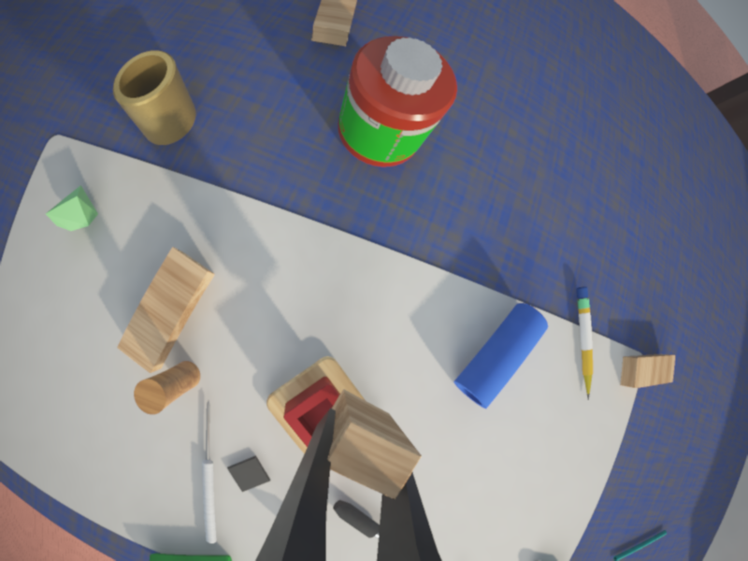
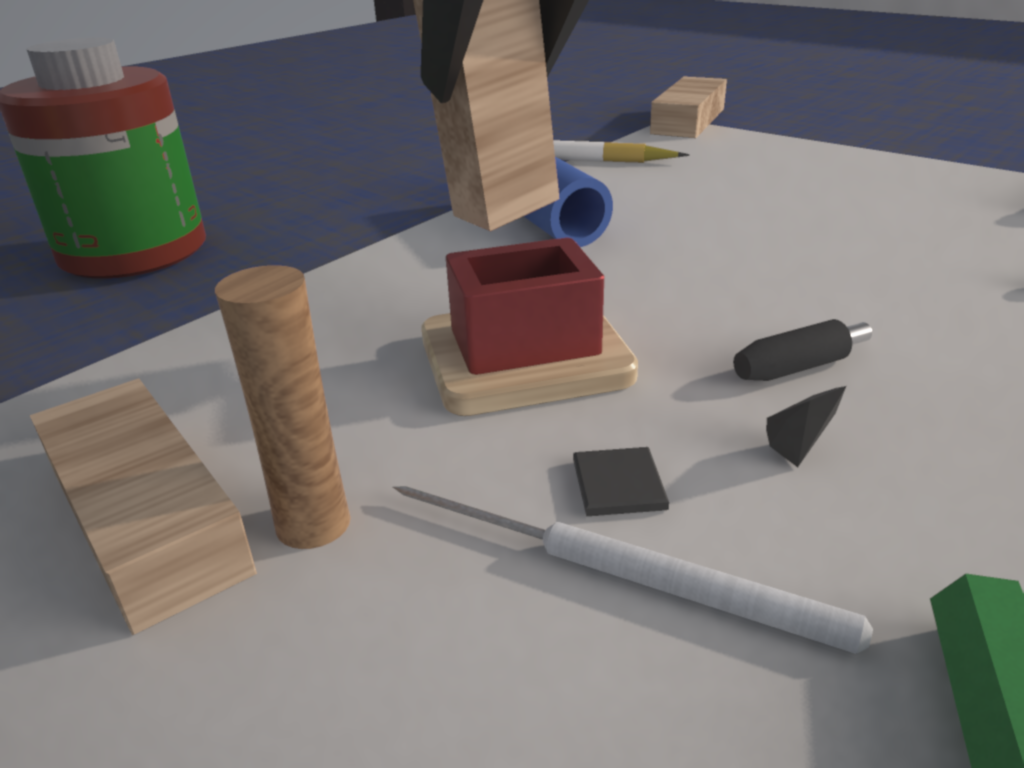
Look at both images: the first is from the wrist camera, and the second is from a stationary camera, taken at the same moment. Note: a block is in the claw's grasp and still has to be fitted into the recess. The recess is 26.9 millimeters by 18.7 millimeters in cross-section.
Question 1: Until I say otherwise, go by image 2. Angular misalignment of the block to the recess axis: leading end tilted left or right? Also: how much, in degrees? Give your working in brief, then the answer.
Leading end at [506, 208]
30 mm back along its center line: [491, 101]
If it were straight, that would be at [502, 98]
The difference has a component of 11.3 px left
At about 3.83 px/mm, that's 11.3 / 3.83 = 3.0 mm
Its tail end leans asin(3.0 / 30) = 6° that way, so its leading end points right
So: Right, 6°

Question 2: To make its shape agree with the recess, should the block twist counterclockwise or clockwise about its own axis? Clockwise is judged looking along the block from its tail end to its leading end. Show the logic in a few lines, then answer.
Across its leading end, its midline runs from [472, 224] to [538, 193]
Matched to the recess, that would run from [465, 218] to [547, 199]
So it's rolled about 25° counterclockwise
So: Clockwise

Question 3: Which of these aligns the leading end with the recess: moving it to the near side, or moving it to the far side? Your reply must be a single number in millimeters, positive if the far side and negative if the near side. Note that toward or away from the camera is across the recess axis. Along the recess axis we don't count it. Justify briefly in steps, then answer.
Image 2: leading end at [506, 208], recess at [522, 264]
Image 1: leading end at [357, 415], recess at [327, 428]
Let g be the gap along the axis, d the offset away from image 2's camera, and s the offset to the right in image 2
s ≈ -3.8 mm
In image 2 it looks 15.7 mm out along the axis: 0.91 g + 0.4 d = 15.7
In image 1 it looks 15.3 mm across the axis (right is positive): 0.99 d + 0.16 s = 15.3
Solving: g = 10.2 mm, d = 16.1 mm
So: -16.1

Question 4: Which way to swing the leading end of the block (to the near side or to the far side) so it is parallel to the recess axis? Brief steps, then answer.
If it were straight, the block would be seen about 70° from end-on
It's seen about 67° from end-on
Its tail end leans 70 - 67 = 3° to the near side, so its leading end points to the far side
So: Near side

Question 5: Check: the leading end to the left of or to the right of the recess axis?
Left

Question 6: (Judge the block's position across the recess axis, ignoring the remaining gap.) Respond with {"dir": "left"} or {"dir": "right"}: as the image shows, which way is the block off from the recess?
{"dir": "left"}
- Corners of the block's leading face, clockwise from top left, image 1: [343, 389], [387, 413], [371, 441], [327, 417]
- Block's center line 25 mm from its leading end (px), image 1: [362, 428]
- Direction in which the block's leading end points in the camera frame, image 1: [-0.11, 0.15, 0.98]
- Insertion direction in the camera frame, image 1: [-0.20, 0.08, 0.98]
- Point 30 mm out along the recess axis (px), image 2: [519, 154]
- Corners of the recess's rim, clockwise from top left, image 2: [466, 257], [559, 245], [580, 271], [481, 285]
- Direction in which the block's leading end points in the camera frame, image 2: [0.13, 0.81, 0.58]
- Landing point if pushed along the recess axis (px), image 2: [507, 242]
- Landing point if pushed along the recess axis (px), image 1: [354, 410]
